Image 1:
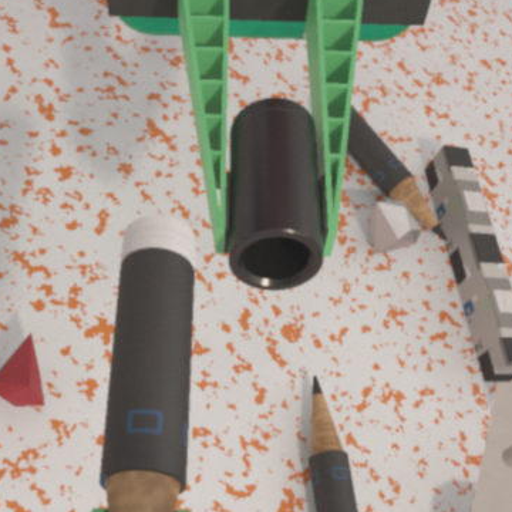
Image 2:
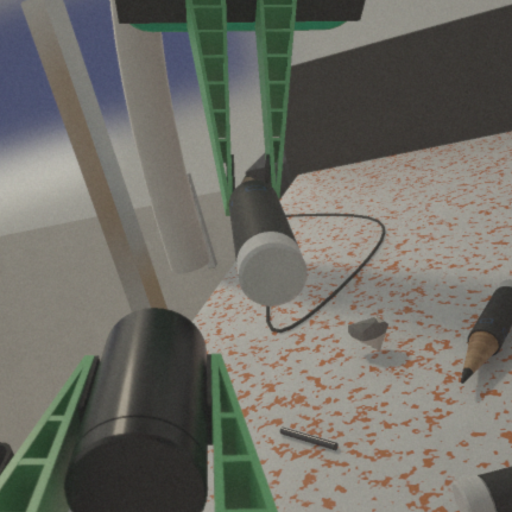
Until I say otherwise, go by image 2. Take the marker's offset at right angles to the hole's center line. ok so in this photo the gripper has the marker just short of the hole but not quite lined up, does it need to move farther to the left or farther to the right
farther to the left

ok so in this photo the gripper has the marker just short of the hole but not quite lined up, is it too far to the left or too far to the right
too far to the right

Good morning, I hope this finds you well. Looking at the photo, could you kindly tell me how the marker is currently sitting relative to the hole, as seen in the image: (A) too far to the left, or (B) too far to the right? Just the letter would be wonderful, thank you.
B

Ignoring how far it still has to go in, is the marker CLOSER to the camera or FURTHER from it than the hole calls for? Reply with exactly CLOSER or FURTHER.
CLOSER

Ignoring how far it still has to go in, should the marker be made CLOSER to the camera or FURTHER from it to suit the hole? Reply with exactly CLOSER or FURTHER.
FURTHER
